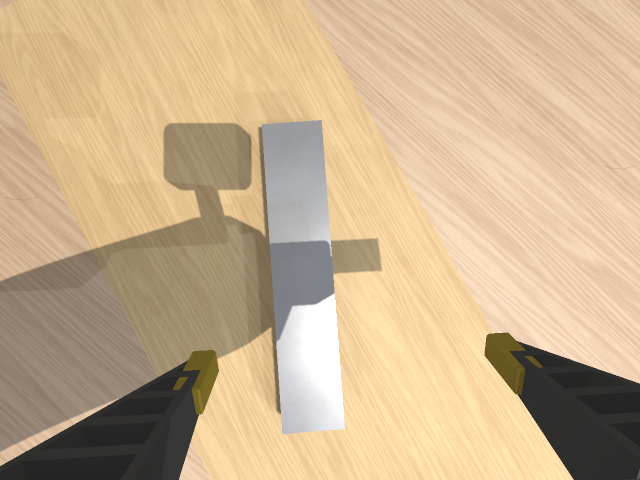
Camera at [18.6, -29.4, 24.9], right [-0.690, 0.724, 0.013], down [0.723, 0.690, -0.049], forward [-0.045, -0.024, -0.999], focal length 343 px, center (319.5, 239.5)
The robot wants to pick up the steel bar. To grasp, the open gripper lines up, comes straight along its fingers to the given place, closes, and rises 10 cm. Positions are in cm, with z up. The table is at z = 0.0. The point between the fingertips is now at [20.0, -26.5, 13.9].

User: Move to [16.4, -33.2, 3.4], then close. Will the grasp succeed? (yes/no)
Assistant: no

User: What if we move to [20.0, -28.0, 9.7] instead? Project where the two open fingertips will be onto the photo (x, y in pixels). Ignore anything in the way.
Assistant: [218, 307] and [412, 295]

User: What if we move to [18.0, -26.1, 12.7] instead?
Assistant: [275, 315] and [513, 301]

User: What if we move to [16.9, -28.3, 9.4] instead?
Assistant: [264, 251] and [451, 240]

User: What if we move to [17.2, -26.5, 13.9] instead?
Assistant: [279, 296] and [542, 281]

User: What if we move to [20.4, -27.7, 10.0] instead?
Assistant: [215, 321] and [413, 310]

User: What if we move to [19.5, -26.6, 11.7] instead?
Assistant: [240, 333] and [462, 320]

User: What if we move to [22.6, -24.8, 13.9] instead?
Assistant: [198, 460] and [469, 442]
